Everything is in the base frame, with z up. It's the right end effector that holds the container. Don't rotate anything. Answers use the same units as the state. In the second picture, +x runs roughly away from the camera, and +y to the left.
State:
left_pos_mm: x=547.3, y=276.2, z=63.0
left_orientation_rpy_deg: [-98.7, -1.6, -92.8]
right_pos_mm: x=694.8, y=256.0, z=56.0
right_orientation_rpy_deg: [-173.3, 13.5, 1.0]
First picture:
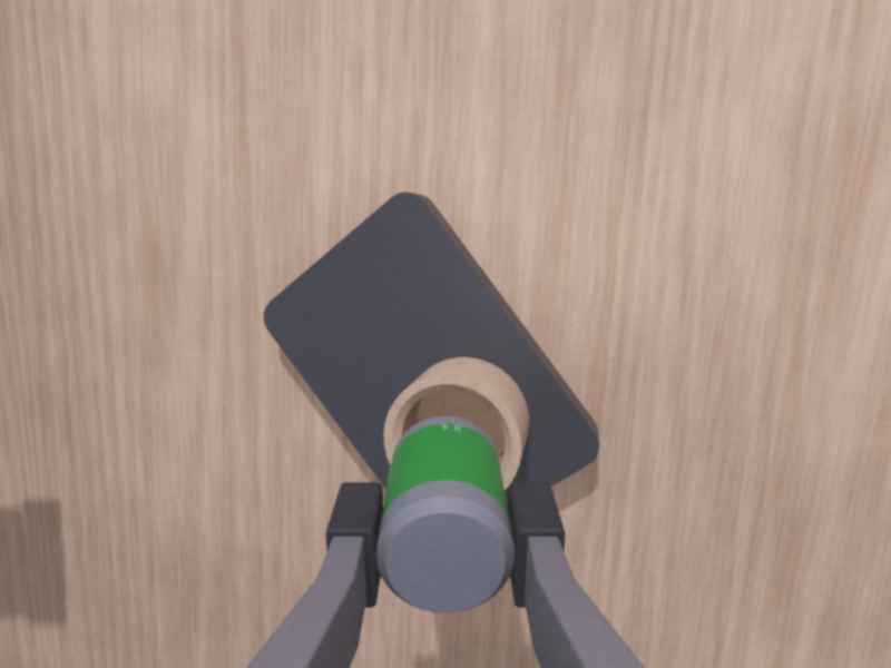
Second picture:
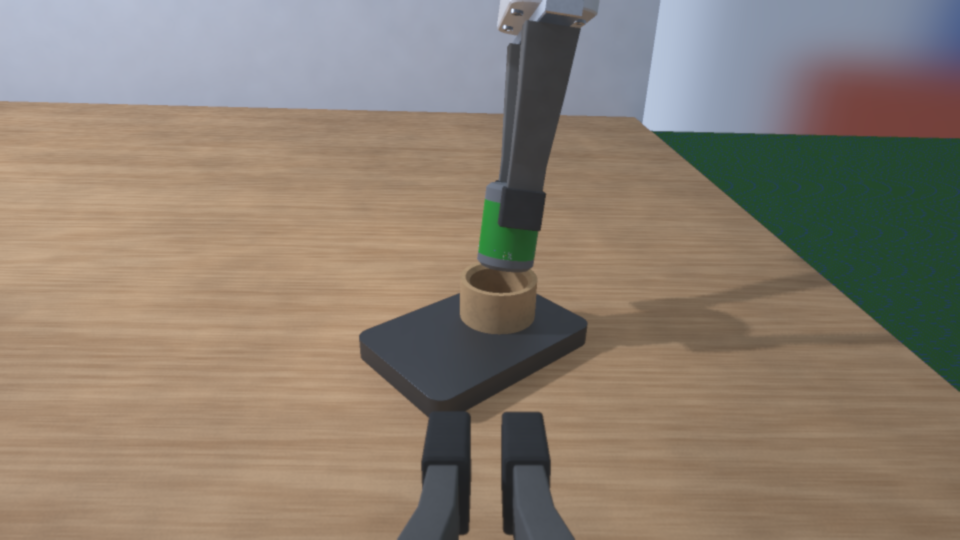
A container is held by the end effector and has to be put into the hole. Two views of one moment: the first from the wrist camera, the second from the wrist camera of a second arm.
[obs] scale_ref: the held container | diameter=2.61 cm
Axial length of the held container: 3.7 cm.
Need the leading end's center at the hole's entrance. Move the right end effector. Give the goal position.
x=694.8, y=258.4, z=50.5
